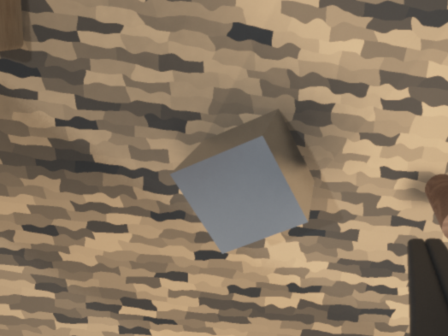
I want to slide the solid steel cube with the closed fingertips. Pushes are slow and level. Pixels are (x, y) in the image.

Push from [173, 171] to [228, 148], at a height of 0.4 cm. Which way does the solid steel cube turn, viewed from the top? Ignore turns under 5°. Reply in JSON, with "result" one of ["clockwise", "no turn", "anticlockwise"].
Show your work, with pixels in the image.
In the image, it goes mostly right.
The center of mass is at [251, 178]. Projected to the push's height, it's at [259, 163].
The push's line passes above the center of mass.
Pushing right, above the center of mass, turns it clockwise.
Answer: {"result": "clockwise"}
